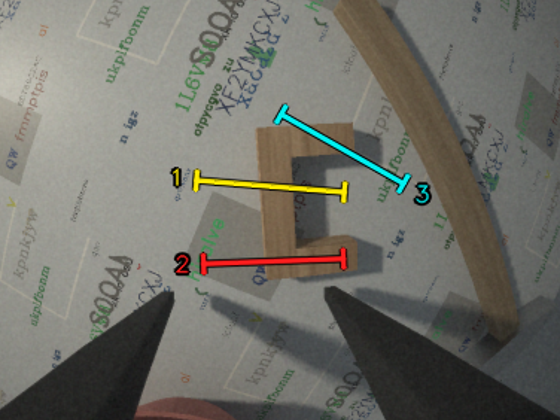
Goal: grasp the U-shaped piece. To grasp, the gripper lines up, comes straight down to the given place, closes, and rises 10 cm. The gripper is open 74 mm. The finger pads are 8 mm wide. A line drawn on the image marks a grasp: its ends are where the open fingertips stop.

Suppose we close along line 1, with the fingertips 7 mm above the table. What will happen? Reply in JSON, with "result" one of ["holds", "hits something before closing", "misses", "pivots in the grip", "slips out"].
{"result": "holds"}
